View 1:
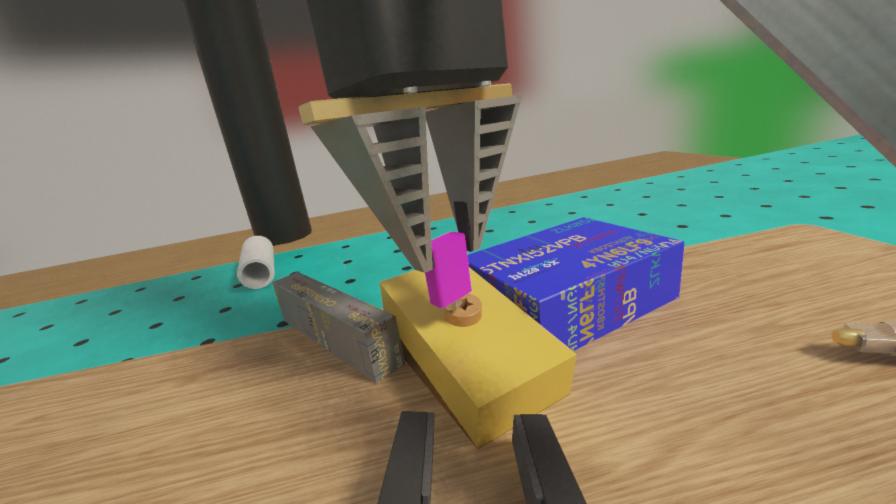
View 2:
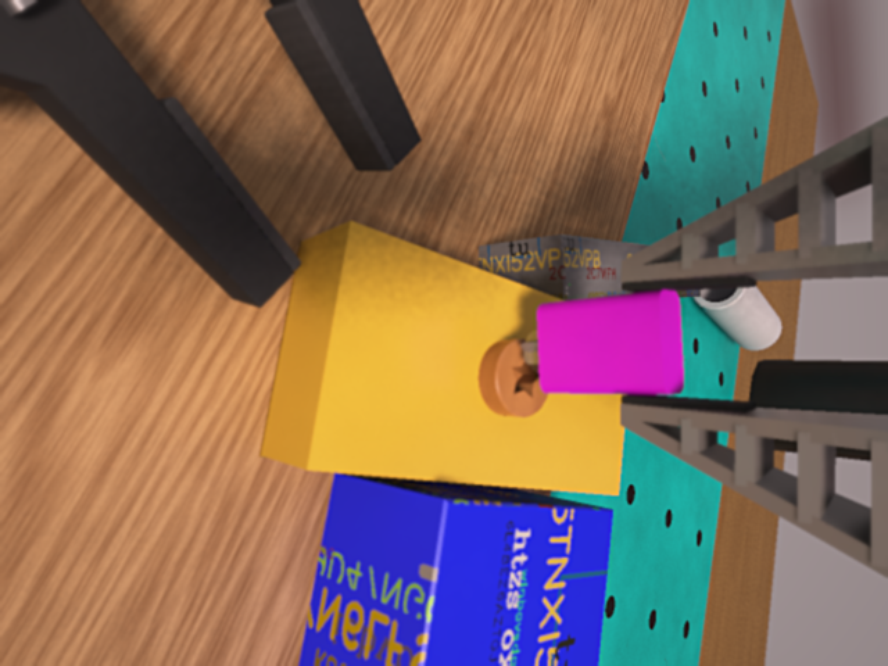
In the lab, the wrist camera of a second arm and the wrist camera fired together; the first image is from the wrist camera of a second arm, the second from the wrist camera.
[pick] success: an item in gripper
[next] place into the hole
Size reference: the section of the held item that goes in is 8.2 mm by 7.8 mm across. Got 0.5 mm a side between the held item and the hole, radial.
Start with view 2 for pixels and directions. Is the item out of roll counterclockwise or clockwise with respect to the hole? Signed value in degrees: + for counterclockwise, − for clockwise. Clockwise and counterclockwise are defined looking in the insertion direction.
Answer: 12

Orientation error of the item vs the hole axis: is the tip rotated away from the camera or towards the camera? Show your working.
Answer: Tip at (528, 349)
30 mm back along its center line: (653, 342)
If it were straight, that would be at (642, 344)
The difference has a component of 12.7 px away from the camera
At about 2.99 px/mm, that's 12.7 / 2.99 = 4.2 mm
Its rear end leans asin(4.2 / 30) = 8° that way, so its tip points towards the camera
Answer: towards

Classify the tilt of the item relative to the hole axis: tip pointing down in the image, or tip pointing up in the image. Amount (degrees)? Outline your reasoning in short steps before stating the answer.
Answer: Tip at (528, 349)
30 mm back along its center line: (653, 342)
If it were straight, that would be at (642, 344)
The difference has a component of 2.2 px up in the image
At about 5.18 px/mm, that's 2.2 / 5.18 = 0.4 mm
Its rear end leans asin(0.4 / 30) = 1° that way, so its tip points down in the image
Answer: 1° down

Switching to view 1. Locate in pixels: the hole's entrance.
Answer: (462, 303)

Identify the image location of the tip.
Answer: (453, 307)

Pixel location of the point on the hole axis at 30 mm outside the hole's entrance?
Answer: (461, 248)

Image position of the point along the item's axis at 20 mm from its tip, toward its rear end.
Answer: (447, 269)

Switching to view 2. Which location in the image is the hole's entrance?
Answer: (525, 377)

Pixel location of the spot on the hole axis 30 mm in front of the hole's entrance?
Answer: (637, 379)

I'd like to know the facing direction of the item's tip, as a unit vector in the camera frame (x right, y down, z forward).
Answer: [-0.72, 0.06, 0.69]

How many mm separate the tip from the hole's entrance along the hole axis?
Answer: 1.9 mm

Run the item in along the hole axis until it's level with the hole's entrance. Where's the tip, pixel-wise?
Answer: (522, 349)

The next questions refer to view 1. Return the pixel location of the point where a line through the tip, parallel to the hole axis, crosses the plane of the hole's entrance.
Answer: (453, 310)
